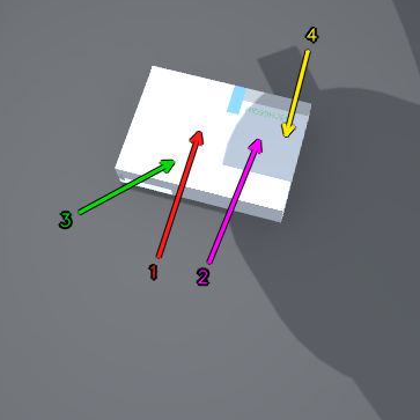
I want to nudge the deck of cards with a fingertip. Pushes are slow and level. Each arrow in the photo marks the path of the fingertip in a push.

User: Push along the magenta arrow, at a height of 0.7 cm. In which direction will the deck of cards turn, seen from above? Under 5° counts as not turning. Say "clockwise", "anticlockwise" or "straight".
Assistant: anticlockwise
